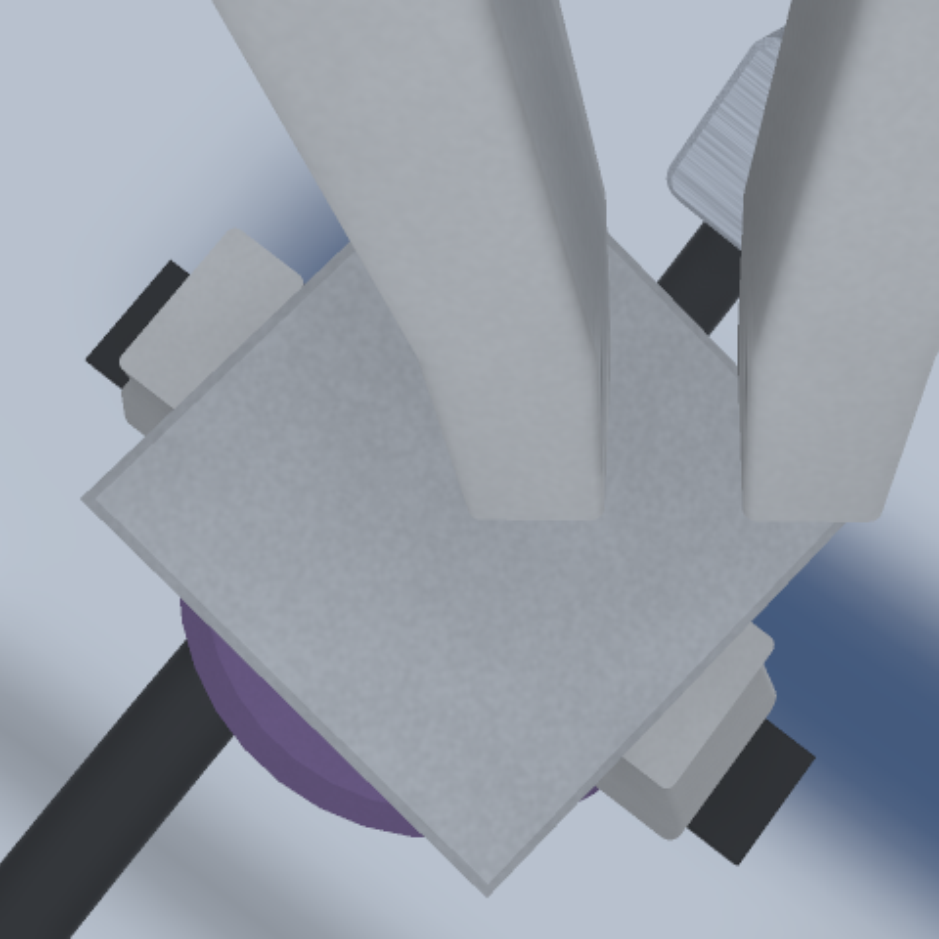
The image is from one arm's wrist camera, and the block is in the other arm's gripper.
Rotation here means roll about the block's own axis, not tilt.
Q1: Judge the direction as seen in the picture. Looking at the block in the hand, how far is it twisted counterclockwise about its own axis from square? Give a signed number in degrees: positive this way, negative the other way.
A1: -7
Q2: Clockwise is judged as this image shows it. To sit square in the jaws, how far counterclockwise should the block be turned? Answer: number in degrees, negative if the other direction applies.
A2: 7
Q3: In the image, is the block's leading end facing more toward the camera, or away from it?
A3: toward
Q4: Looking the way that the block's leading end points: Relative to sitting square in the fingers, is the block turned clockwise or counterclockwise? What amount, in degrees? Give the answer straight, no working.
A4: 7 degrees counterclockwise
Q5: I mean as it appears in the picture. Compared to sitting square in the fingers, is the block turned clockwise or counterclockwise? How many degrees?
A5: 7 degrees clockwise
